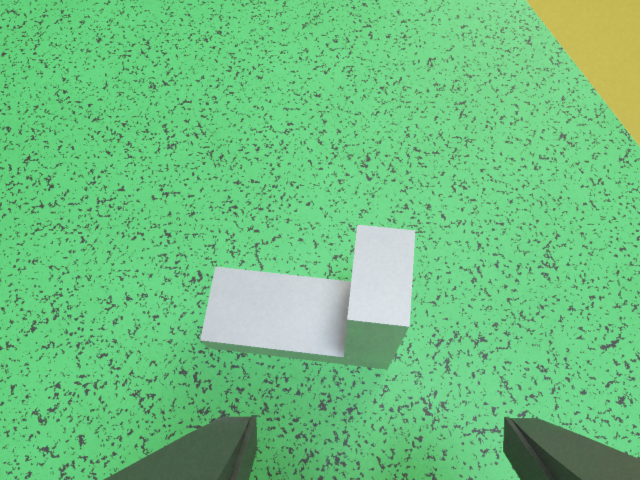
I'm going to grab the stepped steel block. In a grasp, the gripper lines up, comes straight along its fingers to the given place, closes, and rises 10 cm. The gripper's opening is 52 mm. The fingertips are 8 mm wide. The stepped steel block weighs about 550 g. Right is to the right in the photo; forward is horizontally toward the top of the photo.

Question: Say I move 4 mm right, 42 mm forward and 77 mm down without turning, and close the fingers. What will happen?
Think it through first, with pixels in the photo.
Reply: Open fingertips: (297, 327) and (439, 328)
Their height above the table: 35 mm
Way in: clear.
The fingers overlap it by 24 mm from their tips.
Width at the pads: 19 mm
Once gripped, the pads press on it head-on.
Weight: about 550 g
Center of mass: (333, 310)
The pads can hold that.
Answer: It's held firmly, and lifts cleanly.
